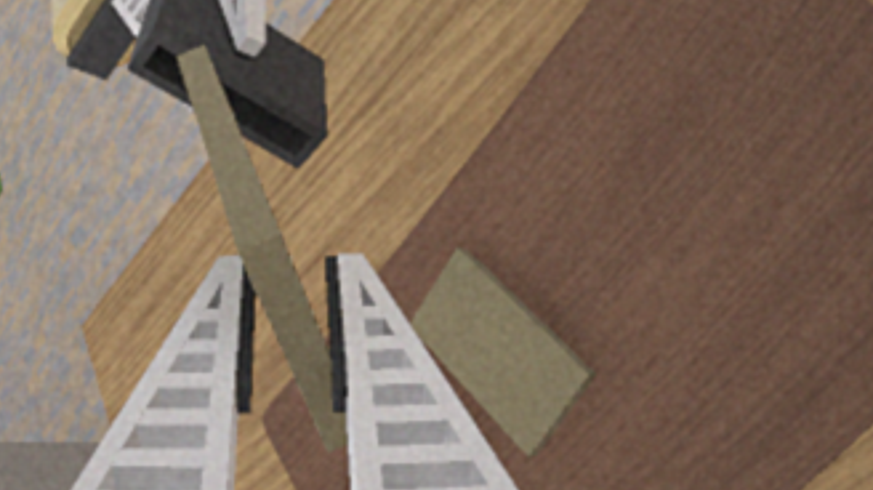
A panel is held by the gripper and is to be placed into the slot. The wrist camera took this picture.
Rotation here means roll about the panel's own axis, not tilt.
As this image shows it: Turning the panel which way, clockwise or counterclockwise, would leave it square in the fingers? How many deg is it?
Clockwise, 18 degrees
